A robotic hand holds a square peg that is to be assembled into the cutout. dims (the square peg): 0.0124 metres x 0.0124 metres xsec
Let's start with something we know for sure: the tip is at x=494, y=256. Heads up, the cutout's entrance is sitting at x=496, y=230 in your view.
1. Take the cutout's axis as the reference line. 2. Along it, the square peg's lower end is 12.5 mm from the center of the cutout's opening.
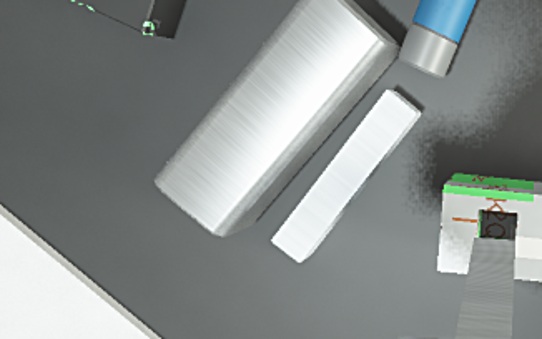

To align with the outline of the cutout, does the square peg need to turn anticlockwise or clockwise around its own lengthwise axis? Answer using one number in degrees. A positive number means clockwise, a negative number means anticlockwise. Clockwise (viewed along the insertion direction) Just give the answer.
2
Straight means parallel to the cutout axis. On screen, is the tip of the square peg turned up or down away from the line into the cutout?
up
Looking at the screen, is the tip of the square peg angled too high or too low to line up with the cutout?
Too high
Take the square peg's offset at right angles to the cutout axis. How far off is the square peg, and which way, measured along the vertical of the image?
5.7 mm toward the bottom
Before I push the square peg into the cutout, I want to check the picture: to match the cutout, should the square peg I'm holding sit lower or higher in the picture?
higher
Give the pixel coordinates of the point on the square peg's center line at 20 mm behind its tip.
x=490, y=286
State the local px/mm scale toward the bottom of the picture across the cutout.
3.1
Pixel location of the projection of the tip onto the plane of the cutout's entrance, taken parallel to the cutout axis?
x=496, y=248
